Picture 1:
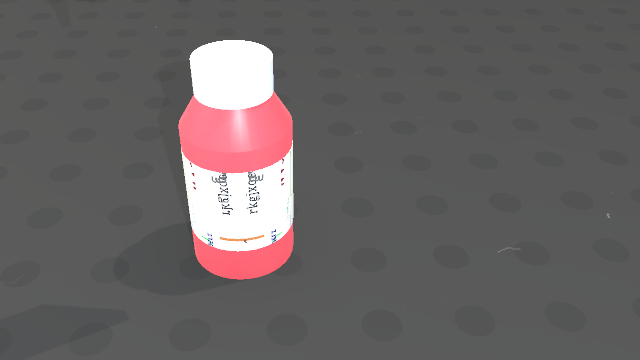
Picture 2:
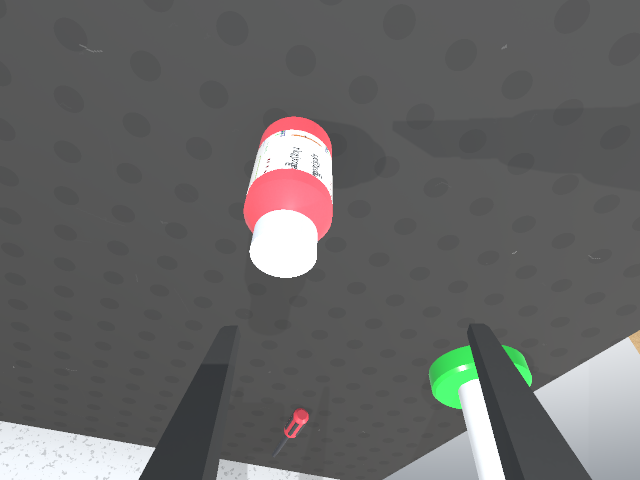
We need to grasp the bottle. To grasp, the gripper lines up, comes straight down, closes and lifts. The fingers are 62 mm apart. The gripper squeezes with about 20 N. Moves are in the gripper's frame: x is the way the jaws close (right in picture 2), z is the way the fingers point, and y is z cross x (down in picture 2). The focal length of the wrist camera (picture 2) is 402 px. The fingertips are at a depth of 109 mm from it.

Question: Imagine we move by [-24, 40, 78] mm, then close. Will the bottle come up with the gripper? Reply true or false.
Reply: false
